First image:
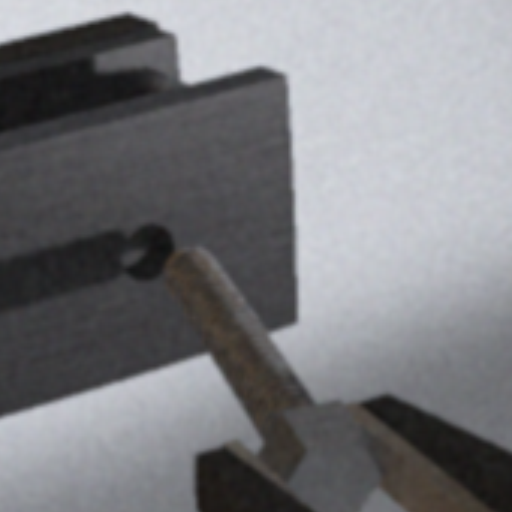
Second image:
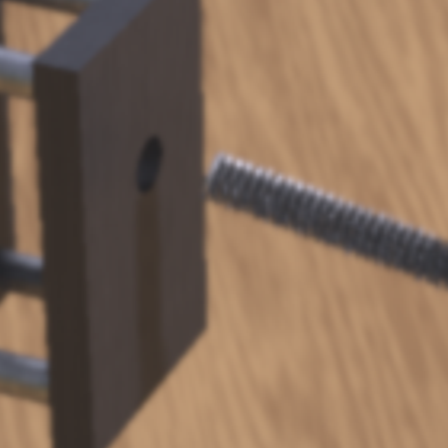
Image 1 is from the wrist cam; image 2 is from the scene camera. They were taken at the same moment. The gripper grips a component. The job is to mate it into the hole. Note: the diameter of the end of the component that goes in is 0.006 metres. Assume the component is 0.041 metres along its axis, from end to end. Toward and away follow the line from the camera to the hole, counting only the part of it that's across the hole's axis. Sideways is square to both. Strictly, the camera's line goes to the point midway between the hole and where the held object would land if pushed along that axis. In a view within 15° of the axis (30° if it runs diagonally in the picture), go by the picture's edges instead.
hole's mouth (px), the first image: (148, 253)
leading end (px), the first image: (188, 270)
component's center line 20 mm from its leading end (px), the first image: (250, 362)
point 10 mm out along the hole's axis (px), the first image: (193, 282)
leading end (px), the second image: (211, 175)
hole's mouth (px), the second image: (149, 164)
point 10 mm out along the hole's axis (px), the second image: (232, 182)
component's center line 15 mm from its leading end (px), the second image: (337, 223)
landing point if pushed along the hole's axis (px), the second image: (147, 161)
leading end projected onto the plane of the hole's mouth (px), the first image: (153, 247)
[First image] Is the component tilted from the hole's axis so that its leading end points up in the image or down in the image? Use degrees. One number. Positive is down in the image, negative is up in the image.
-12
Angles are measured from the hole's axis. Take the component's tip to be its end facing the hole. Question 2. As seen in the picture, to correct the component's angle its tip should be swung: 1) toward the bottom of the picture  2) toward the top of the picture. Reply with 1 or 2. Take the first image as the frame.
1
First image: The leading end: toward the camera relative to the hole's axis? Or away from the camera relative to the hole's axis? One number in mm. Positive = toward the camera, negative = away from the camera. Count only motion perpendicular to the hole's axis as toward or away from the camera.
0
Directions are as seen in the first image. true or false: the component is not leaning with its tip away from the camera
false
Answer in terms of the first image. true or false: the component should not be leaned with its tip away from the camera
true
